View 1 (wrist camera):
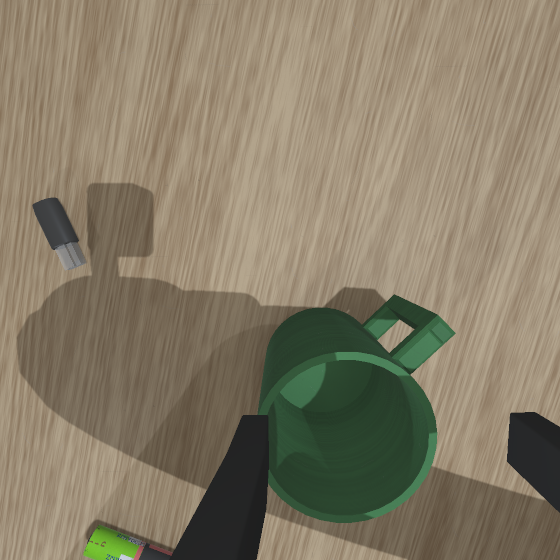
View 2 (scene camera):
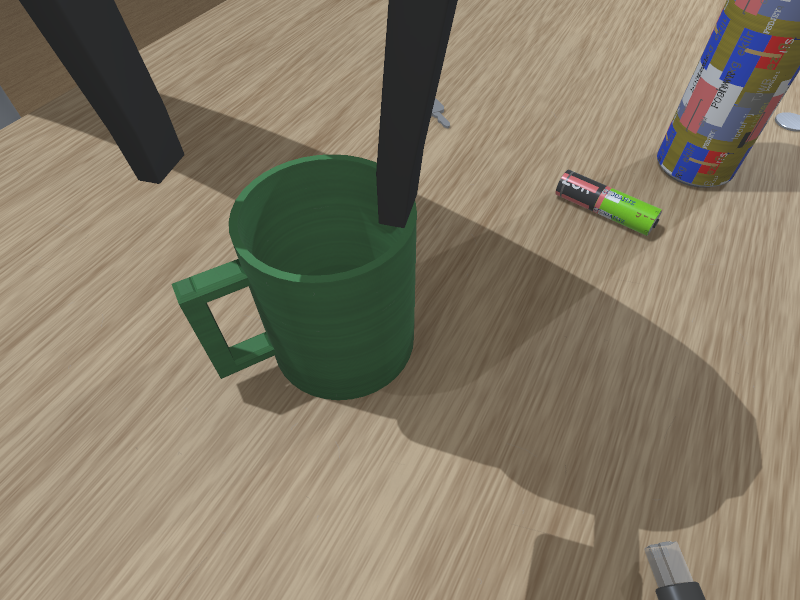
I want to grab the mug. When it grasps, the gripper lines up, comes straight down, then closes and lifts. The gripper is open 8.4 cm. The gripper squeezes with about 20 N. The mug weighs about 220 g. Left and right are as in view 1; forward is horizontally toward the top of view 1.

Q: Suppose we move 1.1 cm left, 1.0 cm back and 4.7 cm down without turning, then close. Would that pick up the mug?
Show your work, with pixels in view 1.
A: Open fingertips: [251, 402] and [421, 401]
Their height above the table: 6.7 cm
Way in: clear.
The fingers overlap it by 2.5 cm from their tips.
Width at the pads: 7.6 cm
Once gripped, the pads press on it head-on.
Weight: about 220 g
Center of mass: [336, 379], 0.7 cm horizontally from the middle of where it's gripped
The pads can hold that.
Answer: Yes

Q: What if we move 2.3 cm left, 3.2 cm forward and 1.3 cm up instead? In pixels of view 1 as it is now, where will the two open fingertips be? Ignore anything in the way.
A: [189, 366] and [469, 363]

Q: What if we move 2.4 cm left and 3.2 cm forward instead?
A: [199, 353] and [446, 350]
